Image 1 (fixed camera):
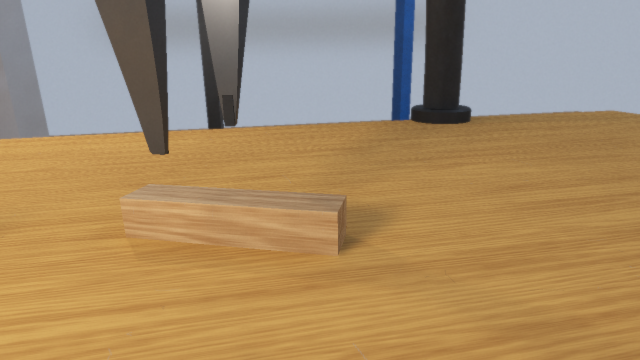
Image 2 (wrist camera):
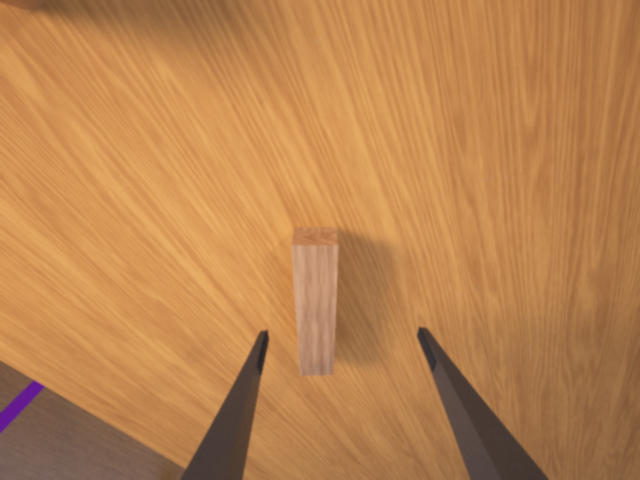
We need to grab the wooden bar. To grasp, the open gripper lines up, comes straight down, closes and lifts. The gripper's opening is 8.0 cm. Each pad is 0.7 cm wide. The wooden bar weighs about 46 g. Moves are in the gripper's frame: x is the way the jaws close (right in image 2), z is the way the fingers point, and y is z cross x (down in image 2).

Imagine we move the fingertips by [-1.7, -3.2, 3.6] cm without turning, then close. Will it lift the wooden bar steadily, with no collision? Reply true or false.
true

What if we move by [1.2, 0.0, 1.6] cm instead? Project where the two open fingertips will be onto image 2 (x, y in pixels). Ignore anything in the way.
[294, 311] and [428, 309]

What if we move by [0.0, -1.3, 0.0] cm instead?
[265, 316] and [421, 313]
